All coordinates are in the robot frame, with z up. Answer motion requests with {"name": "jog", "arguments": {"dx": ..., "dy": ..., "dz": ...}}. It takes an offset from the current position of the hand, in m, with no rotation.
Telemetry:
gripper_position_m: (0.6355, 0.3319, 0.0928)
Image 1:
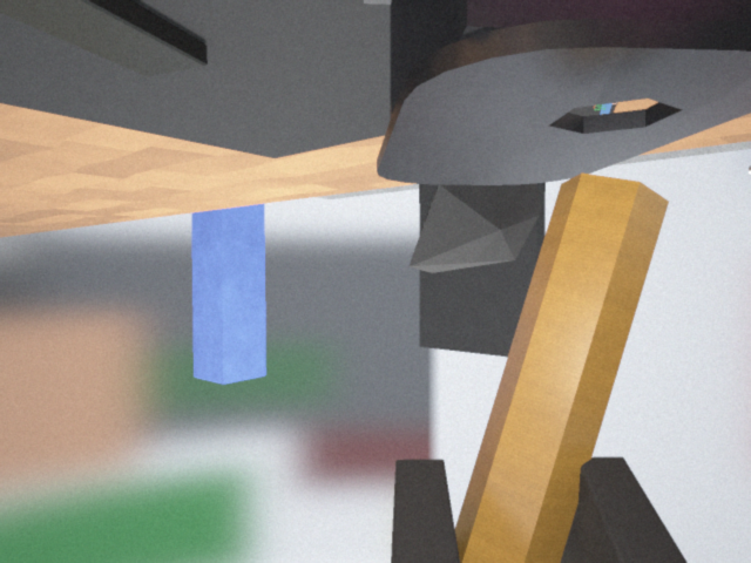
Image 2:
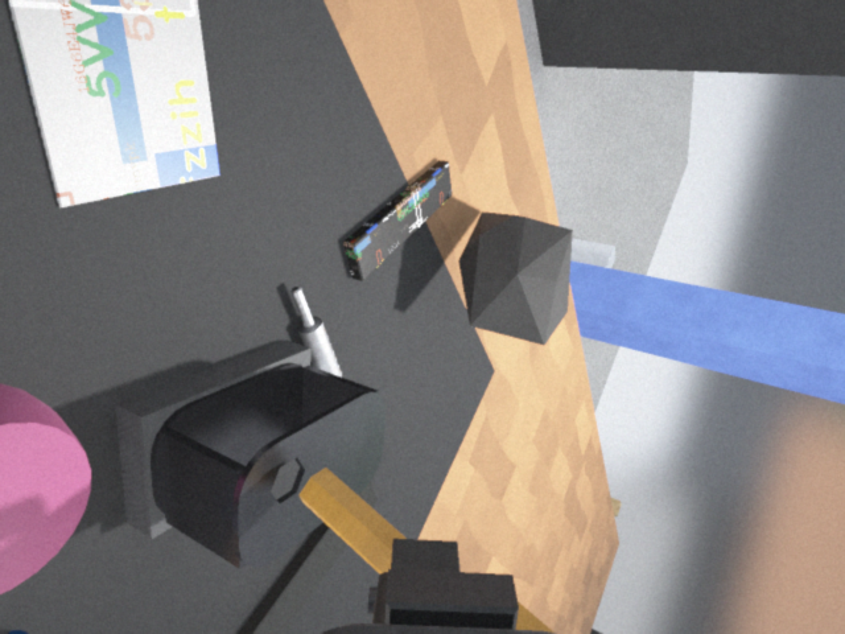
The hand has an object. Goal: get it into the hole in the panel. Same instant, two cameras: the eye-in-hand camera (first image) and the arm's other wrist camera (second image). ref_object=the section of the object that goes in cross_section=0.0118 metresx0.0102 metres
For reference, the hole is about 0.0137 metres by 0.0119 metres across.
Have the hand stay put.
{"name": "jog", "arguments": {"dx": 0.0000, "dy": 0.0000, "dz": 0.0000}}
